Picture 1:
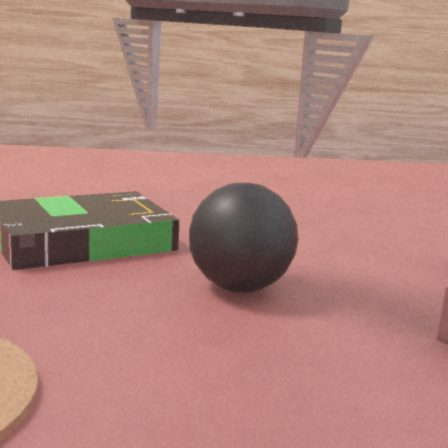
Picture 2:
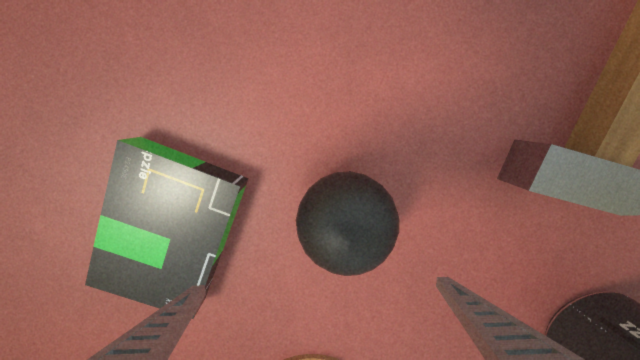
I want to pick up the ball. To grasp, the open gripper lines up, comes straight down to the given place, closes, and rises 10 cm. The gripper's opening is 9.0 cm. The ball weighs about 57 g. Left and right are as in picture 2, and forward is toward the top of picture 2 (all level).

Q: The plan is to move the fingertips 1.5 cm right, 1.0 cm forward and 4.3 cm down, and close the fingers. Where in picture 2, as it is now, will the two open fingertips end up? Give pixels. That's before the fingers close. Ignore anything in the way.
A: (263, 221) and (430, 216)

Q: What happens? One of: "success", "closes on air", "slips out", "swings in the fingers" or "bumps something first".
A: success

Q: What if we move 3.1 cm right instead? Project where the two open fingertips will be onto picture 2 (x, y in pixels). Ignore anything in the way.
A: (283, 288) and (513, 280)

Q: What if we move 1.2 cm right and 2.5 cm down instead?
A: (252, 255) and (439, 249)

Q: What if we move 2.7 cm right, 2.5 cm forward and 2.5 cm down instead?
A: (281, 205) and (477, 198)

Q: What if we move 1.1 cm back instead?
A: (208, 313) and (433, 305)
